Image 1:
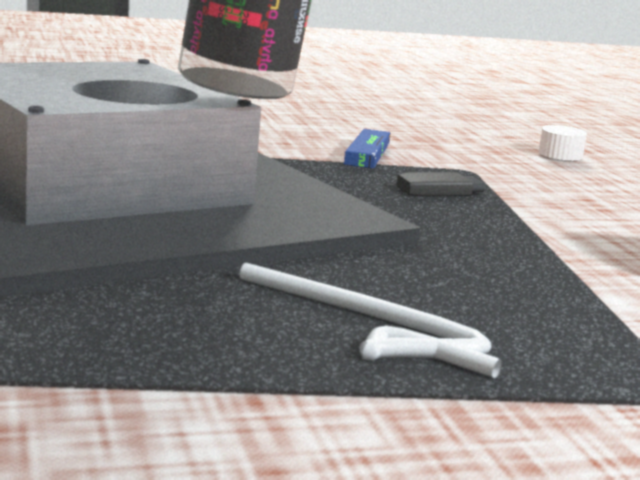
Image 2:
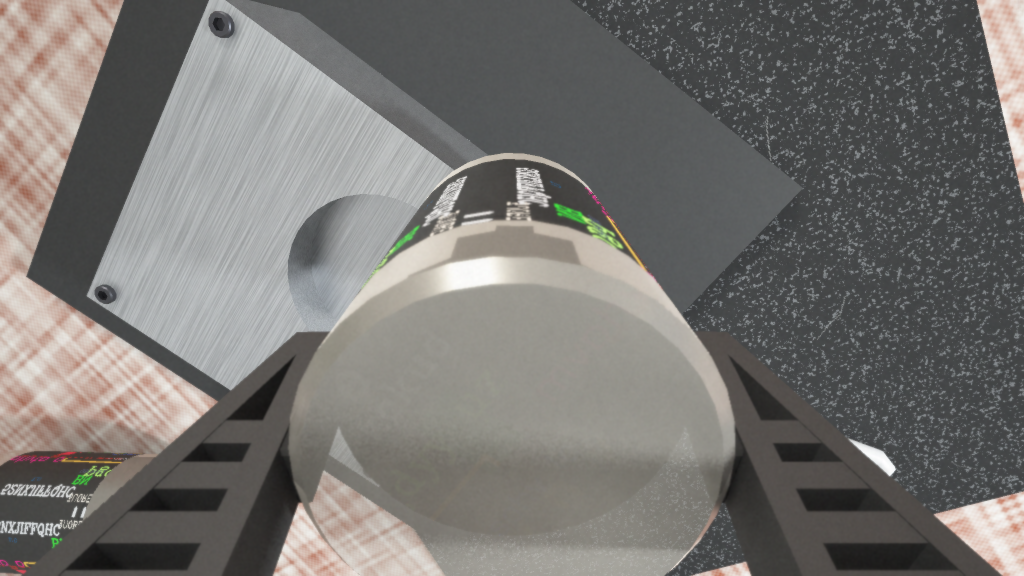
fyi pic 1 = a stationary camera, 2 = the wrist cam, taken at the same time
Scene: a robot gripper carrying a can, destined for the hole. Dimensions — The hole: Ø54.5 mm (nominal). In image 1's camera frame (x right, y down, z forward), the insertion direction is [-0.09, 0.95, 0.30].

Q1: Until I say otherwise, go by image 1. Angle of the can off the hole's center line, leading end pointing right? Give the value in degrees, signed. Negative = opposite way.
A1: -6
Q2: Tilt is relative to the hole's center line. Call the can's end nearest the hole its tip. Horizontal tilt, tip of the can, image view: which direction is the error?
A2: Left
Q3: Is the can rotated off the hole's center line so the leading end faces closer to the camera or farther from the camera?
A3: Farther
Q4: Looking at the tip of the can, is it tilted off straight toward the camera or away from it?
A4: Away
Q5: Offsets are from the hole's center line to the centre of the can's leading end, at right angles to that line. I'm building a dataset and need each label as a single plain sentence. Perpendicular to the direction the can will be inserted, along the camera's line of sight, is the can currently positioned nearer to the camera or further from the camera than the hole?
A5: It is positioned nearer to the camera.
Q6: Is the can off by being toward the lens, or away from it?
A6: Toward the lens, 5 mm.
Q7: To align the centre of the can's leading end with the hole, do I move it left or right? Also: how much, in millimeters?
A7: 43 mm left
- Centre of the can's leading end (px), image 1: (235, 82)
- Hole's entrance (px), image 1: (135, 91)
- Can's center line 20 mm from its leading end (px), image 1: (243, 37)
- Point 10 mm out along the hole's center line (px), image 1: (136, 68)
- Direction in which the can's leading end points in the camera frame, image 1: [-0.21, 0.91, 0.35]
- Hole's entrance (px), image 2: (377, 287)
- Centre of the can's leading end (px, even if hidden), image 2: (512, 252)
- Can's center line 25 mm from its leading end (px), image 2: (512, 287)
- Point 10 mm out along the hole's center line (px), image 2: (363, 300)
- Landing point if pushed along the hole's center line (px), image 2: (515, 244)
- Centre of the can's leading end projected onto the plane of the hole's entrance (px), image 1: (233, 100)
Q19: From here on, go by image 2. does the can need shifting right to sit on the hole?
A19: no
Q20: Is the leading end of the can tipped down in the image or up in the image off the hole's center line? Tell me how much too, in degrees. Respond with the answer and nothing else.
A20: 1° up
